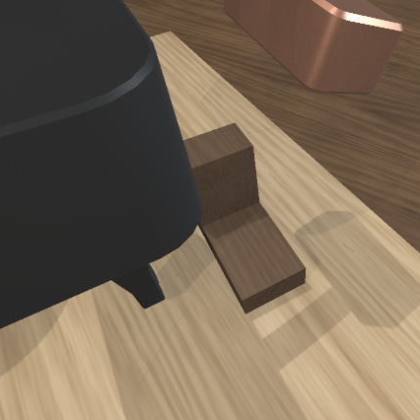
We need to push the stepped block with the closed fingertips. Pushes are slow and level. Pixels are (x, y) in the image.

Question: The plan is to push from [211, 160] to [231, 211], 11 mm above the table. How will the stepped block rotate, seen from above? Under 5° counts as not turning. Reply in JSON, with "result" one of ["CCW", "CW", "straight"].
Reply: {"result": "straight"}

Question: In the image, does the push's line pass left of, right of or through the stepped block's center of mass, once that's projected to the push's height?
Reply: Through it

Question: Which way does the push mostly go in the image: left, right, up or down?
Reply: down
